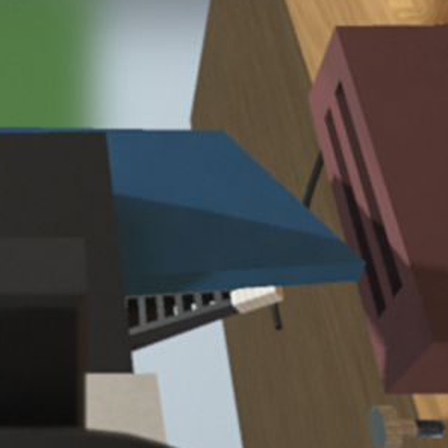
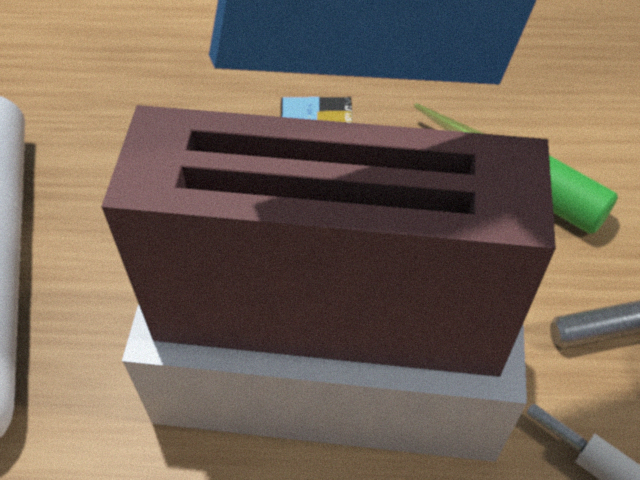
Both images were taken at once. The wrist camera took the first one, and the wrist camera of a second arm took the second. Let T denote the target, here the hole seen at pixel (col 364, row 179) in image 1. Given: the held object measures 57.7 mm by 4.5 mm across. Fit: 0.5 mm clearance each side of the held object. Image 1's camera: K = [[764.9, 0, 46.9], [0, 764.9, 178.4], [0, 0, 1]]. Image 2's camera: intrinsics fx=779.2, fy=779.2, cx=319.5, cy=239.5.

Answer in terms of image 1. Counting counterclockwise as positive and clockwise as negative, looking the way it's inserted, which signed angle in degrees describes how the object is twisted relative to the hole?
24°
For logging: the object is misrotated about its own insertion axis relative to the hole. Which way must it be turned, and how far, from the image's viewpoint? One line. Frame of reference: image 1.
clockwise 24 degrees
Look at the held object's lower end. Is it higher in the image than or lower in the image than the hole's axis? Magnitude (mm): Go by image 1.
3.7 mm lower
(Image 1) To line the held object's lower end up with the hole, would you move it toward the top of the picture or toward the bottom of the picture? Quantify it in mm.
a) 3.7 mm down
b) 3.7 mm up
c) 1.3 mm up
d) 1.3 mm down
b
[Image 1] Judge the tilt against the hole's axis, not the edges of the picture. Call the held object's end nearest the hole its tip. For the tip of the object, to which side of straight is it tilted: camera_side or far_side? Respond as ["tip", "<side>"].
["tip", "far_side"]
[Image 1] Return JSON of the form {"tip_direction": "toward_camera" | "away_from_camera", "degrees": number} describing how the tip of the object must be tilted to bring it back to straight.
{"tip_direction": "toward_camera", "degrees": 21}
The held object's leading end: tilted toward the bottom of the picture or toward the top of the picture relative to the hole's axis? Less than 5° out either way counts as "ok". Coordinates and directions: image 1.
ok
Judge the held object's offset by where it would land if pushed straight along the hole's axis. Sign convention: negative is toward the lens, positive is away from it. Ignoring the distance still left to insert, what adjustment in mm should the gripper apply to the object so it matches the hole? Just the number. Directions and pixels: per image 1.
5.1
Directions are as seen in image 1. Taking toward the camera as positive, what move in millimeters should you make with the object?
-5.1 mm
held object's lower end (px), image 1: [282, 195]
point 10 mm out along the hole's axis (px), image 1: [321, 179]
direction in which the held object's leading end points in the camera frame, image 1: [0.94, -0.01, 0.34]
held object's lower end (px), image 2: [364, 71]
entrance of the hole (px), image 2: [329, 151]
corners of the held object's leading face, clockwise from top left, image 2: [208, 55], [488, 73], [499, 85], [214, 69]
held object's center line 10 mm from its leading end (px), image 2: [379, 21]
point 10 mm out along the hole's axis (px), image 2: [330, 117]
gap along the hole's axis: 20.5 mm
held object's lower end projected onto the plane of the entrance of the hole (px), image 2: [359, 146]
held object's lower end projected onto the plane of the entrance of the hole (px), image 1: [373, 195]
